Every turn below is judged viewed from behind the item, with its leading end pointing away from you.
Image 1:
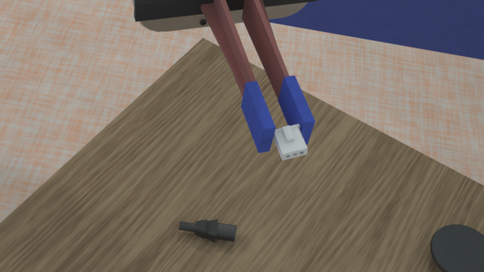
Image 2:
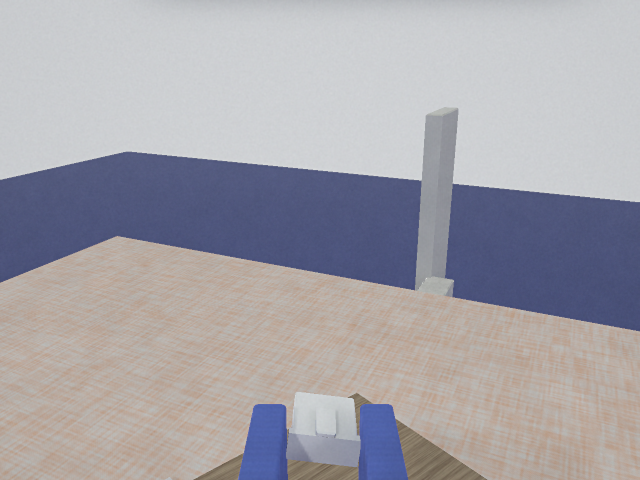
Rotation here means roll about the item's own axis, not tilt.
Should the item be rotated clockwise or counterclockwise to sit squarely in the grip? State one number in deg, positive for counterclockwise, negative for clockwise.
7.7
